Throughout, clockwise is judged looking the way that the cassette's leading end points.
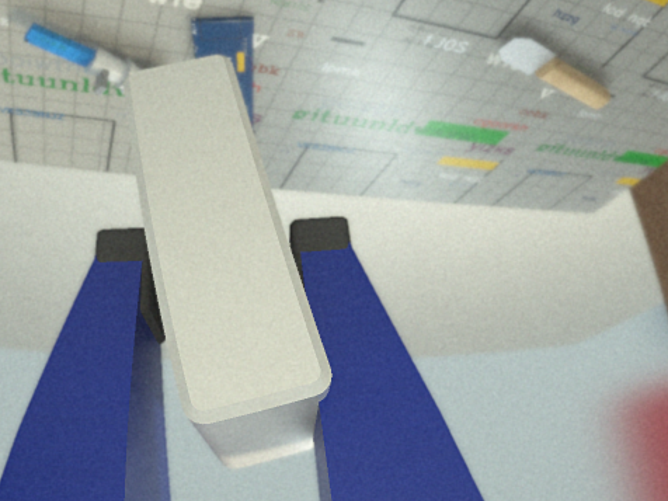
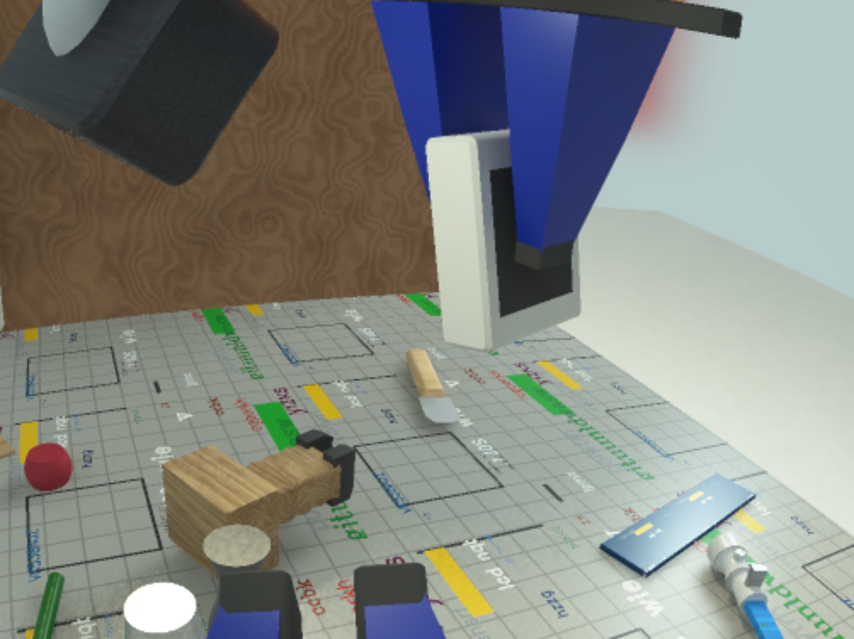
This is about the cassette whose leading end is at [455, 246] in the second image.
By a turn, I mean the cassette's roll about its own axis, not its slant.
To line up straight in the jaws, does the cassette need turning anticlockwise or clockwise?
anticlockwise
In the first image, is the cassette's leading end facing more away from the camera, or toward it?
toward
